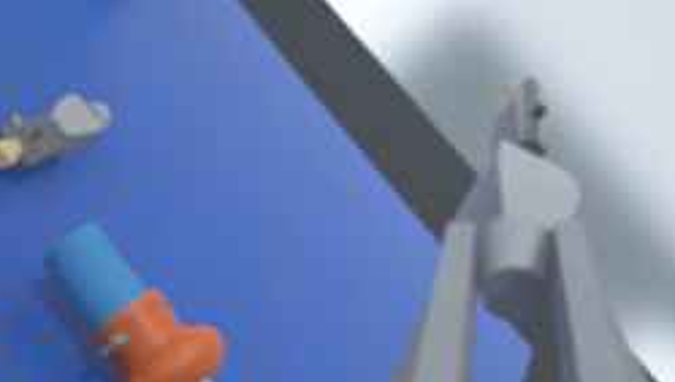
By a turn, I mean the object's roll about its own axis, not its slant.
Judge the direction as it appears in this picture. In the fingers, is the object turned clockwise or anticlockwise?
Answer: clockwise
